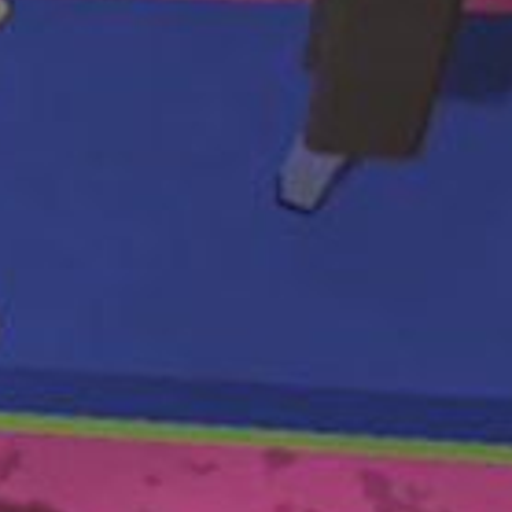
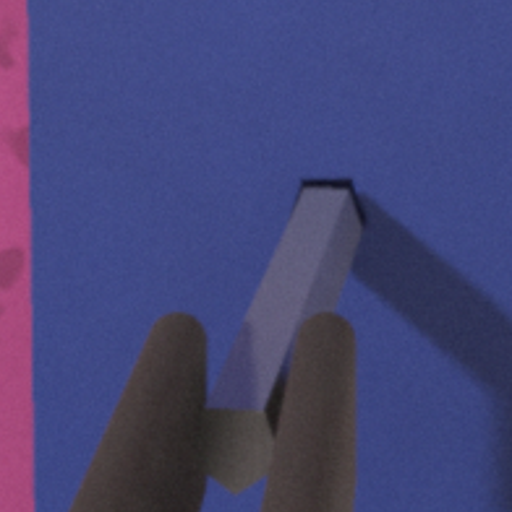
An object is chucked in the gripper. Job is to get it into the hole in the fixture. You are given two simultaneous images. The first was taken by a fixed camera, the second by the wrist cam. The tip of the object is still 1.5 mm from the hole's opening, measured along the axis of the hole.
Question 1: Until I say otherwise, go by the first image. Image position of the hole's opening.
(301, 189)
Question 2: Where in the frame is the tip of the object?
(302, 185)
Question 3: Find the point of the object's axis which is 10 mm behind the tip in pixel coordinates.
(315, 162)
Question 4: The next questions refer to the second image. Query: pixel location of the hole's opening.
(328, 213)
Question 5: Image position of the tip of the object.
(326, 218)
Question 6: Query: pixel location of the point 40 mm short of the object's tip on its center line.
(242, 428)
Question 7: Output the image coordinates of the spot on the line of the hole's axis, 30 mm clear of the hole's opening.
(305, 326)
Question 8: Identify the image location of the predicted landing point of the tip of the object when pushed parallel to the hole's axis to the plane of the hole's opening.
(327, 213)
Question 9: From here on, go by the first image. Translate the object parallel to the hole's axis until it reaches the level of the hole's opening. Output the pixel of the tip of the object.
(301, 190)
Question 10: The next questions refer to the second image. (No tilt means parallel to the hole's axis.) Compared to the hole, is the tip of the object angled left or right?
Right.
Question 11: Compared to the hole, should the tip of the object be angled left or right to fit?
Left.
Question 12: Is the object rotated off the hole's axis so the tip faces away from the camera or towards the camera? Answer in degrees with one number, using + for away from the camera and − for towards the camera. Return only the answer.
-7
